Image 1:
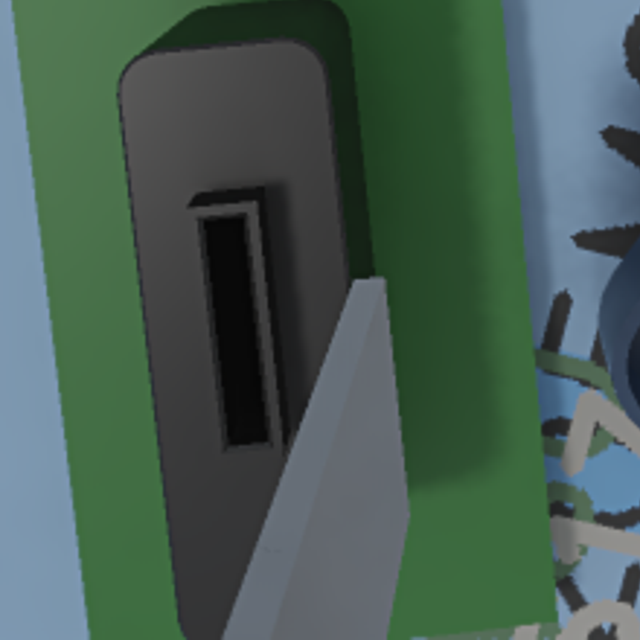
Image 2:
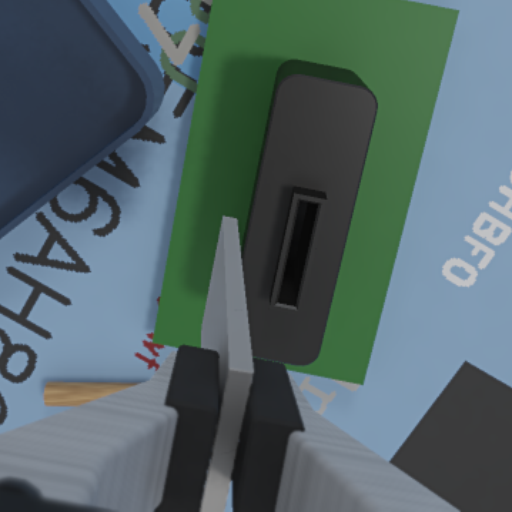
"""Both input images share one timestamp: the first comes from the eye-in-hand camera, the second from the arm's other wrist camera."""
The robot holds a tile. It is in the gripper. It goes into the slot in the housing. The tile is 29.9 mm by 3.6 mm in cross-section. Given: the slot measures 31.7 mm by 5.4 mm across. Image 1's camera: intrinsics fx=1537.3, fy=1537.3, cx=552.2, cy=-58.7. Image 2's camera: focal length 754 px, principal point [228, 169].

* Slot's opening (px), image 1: [235, 333]
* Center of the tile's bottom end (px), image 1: [382, 398]
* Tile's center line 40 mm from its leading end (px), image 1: [333, 586]
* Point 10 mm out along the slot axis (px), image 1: [224, 360]
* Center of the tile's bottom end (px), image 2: [219, 273]
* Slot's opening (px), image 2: [297, 255]
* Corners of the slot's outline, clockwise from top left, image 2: [299, 201], [318, 205], [295, 307], [277, 304]
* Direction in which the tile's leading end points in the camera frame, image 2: [-0.02, -0.20, 0.98]
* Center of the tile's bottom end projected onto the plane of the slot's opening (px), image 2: [226, 238]
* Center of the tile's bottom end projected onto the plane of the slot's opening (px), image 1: [391, 322]
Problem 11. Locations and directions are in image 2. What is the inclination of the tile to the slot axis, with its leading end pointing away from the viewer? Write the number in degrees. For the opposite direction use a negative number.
2
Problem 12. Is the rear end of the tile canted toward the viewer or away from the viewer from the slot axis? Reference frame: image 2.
Toward
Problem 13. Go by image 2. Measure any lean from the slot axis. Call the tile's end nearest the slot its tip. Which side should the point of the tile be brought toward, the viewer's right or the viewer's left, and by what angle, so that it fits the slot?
The viewer's right, 5°
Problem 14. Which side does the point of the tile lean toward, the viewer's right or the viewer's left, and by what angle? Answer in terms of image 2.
The viewer's left, 5°
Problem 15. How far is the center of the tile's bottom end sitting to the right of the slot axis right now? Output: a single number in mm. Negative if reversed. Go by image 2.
-20.7
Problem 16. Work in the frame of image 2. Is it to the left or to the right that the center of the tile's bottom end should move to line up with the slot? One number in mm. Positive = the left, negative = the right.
-20.7
